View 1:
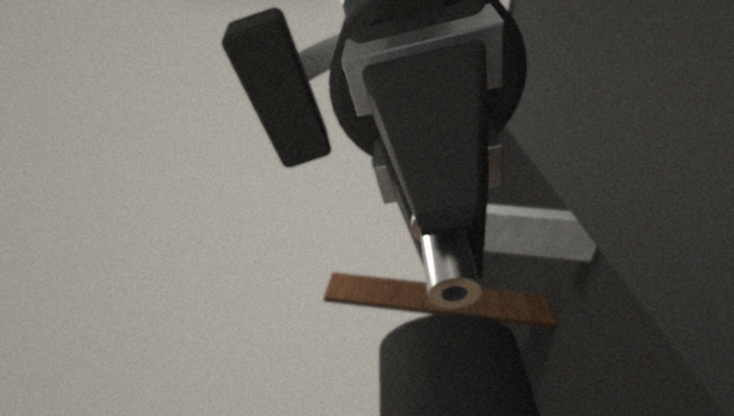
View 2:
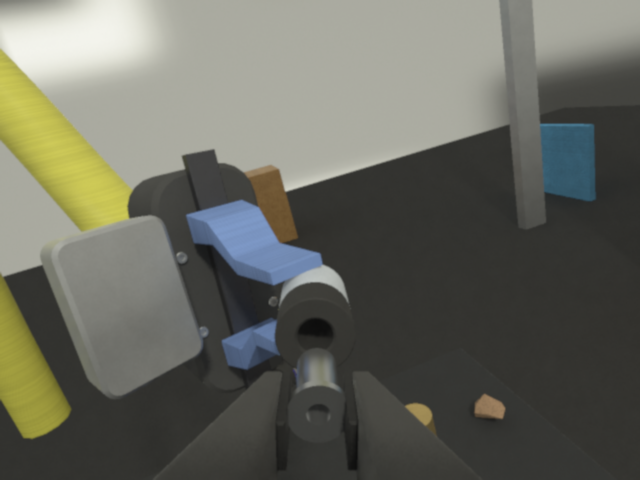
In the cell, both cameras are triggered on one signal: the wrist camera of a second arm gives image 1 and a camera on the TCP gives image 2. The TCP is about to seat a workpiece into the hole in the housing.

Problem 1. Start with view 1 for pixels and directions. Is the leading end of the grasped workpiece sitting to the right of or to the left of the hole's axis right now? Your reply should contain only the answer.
right
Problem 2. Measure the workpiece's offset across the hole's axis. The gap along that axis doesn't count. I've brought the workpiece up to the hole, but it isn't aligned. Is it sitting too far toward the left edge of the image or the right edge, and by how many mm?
The right edge, 3.1 mm
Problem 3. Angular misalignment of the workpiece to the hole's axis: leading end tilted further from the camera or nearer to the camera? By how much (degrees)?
further, 0.1 degrees
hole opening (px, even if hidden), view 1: (445, 348)
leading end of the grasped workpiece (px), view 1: (454, 293)
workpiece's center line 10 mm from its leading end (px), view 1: (446, 253)
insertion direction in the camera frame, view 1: [-0.02, 0.67, -0.75]
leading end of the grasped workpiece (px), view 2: (316, 366)
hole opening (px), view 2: (315, 336)
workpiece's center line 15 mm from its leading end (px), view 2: (318, 400)
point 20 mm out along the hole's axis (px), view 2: (317, 374)
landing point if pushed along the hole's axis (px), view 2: (315, 347)
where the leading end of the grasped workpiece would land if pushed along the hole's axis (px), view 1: (464, 346)
